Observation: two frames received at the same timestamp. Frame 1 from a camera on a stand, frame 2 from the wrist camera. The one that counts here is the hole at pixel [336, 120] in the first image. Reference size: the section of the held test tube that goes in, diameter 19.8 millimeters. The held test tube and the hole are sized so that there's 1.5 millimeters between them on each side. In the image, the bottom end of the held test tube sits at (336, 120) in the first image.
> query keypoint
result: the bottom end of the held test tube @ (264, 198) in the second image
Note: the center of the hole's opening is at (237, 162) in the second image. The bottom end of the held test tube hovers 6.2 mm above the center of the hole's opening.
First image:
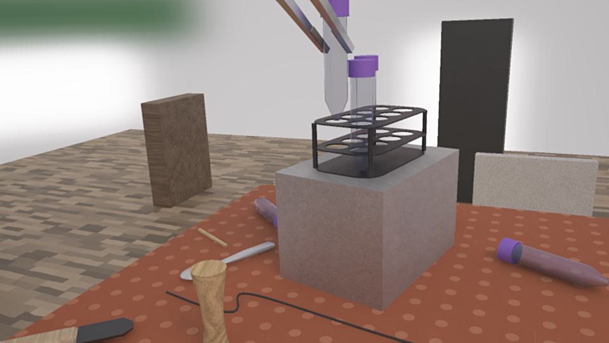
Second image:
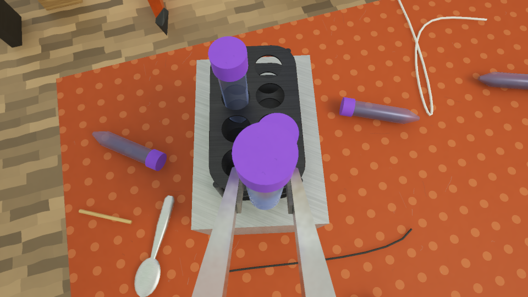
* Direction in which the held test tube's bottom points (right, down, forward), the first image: [0.04, 0.96, 0.27]
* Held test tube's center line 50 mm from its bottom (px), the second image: (264, 182)
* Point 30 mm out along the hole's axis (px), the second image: (232, 149)
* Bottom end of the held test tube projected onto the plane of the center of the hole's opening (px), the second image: (264, 200)
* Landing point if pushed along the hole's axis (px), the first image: (336, 127)
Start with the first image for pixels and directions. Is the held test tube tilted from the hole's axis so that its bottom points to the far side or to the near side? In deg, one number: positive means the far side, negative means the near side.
0
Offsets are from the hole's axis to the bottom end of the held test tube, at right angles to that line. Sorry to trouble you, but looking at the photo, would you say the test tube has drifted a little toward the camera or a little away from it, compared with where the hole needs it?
toward
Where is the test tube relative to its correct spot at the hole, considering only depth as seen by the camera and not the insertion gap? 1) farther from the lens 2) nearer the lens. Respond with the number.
2
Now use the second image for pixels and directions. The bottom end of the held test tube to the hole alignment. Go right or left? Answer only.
Left
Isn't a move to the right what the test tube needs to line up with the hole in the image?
No
